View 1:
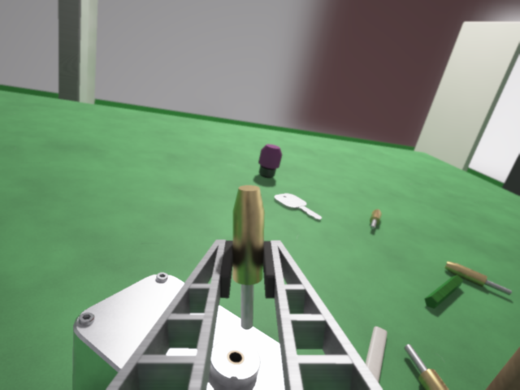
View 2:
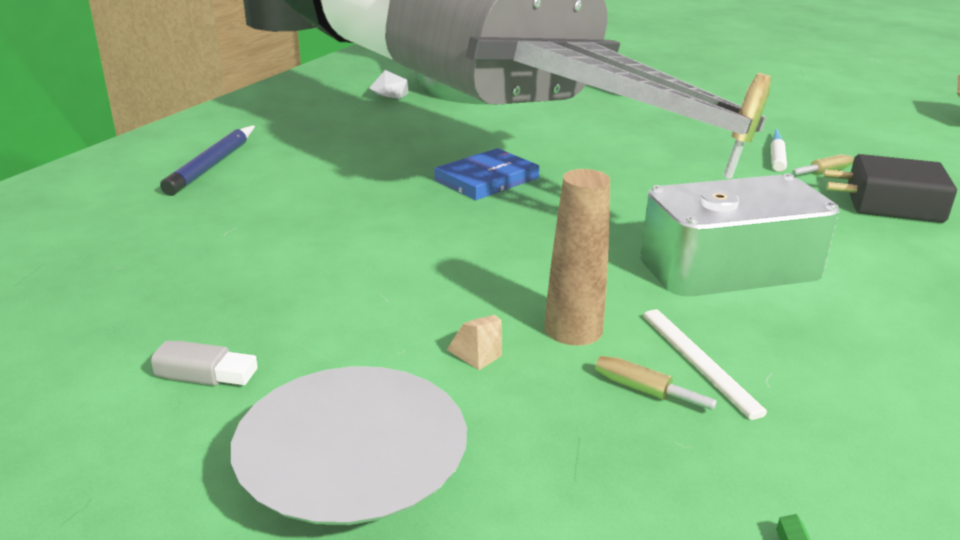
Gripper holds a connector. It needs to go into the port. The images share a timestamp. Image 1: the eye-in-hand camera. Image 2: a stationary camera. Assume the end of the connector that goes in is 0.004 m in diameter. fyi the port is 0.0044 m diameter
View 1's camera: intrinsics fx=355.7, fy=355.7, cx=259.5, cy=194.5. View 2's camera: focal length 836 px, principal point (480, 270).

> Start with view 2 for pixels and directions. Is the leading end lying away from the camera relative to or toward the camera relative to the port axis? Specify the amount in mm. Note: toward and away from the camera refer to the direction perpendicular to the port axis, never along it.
toward, 2.5 mm
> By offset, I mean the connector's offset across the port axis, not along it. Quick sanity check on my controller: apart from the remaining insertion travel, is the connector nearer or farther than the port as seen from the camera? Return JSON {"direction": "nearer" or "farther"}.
{"direction": "nearer"}
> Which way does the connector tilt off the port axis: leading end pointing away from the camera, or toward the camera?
toward
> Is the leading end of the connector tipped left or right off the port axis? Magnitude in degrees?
left, 9.6 deg
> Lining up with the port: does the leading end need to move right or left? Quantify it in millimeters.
left, 1.7 mm
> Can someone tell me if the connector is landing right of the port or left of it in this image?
It's landing right of it.
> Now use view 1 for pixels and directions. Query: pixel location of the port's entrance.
(235, 357)
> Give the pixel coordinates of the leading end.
(246, 327)
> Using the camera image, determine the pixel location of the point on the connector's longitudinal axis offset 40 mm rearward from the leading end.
(248, 208)
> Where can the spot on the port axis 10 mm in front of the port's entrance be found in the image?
(241, 333)
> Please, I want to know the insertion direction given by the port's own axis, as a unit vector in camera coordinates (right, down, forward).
[-0.21, 0.91, 0.37]
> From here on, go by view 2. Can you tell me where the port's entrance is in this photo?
(719, 196)
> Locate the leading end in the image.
(727, 177)
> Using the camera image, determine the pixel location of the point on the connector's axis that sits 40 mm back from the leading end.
(759, 89)
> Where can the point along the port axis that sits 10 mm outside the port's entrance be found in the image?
(723, 175)
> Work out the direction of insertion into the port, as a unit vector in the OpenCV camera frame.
[-0.02, 0.87, 0.49]
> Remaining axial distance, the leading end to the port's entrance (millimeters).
10.6 mm
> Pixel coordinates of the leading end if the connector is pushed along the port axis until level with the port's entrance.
(723, 198)
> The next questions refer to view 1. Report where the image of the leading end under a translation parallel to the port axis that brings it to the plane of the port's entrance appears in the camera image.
(240, 351)
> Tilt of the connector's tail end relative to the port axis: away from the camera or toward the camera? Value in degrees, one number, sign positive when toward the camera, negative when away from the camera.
-4.2
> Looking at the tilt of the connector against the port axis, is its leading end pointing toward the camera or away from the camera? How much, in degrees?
toward, 4.2 deg
